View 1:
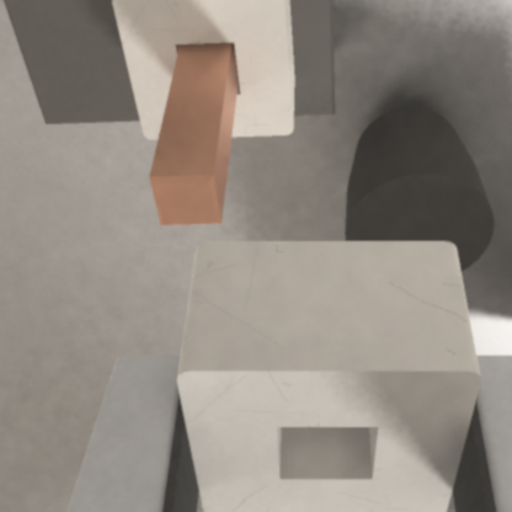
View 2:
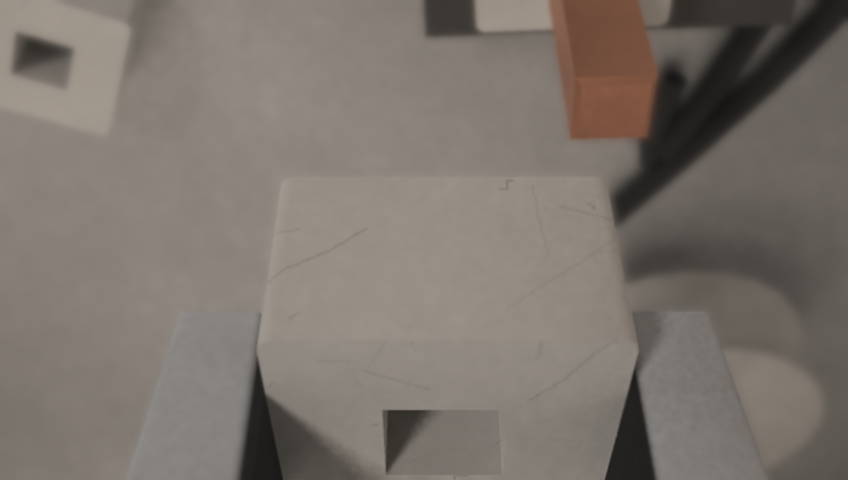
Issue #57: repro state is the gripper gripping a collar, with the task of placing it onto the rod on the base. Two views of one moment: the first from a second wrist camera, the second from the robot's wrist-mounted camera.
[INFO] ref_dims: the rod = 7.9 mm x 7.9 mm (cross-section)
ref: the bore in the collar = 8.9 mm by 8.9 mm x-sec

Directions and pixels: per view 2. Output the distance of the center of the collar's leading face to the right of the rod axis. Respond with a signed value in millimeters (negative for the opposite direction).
-17.0
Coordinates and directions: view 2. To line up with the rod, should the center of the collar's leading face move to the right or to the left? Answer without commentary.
Right
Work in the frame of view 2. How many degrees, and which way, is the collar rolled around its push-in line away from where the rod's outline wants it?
2.4° clockwise.
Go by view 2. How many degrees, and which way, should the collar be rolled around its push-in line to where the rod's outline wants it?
2.4° counterclockwise.
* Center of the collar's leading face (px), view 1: [324, 326]
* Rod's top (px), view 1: [185, 204]
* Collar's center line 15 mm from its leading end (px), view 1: [326, 448]
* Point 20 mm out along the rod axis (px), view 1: [165, 323]
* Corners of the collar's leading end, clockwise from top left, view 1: [194, 239], [457, 239], [428, 395], [217, 395]
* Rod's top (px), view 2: [613, 112]
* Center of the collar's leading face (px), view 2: [442, 281]
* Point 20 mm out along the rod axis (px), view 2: [645, 263]
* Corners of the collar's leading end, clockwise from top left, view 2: [279, 173], [609, 173], [573, 368], [307, 368]
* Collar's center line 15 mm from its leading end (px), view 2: [444, 435]
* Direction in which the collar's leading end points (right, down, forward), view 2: [0.00, -0.73, 0.69]
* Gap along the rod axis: 21.2 mm
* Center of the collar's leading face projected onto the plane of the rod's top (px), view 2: [439, 119]
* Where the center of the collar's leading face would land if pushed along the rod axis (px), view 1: [322, 198]
